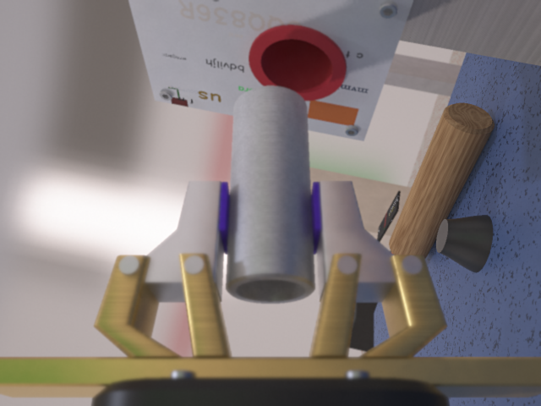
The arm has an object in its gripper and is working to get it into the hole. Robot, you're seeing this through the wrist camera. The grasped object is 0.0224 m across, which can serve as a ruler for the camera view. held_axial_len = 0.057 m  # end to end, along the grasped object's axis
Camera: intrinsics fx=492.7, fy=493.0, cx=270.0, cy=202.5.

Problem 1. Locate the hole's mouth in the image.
(296, 67)
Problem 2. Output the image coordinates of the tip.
(270, 111)
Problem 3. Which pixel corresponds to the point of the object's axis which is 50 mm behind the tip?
(270, 265)
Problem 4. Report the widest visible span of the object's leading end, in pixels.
73 px
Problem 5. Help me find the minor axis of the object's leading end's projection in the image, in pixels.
47 px
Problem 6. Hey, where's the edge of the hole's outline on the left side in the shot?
(261, 58)
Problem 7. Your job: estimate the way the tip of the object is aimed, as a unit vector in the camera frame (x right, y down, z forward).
[0.00, -0.88, 0.48]
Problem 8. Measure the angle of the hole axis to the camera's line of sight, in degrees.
47 deg
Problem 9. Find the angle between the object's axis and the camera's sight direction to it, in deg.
51 deg
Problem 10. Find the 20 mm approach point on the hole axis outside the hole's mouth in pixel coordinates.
(283, 117)
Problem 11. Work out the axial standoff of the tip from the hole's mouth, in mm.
16 mm
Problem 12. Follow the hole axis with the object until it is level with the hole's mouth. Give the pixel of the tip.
(280, 72)
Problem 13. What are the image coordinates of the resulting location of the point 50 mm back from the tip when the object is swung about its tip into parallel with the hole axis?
(229, 261)
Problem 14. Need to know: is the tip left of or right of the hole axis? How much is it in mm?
Left, 4 mm
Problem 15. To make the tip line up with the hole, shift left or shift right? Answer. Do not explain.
Right
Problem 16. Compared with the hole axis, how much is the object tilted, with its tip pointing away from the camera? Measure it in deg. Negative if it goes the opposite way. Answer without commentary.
+2
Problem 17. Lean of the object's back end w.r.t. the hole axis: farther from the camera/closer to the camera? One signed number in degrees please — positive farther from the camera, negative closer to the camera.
-2
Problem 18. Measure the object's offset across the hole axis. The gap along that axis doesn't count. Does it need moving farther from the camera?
No.
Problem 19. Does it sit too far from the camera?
Yes.
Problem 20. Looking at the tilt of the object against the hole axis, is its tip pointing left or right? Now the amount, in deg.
Left, 12 deg
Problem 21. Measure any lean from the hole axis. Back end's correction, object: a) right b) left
b
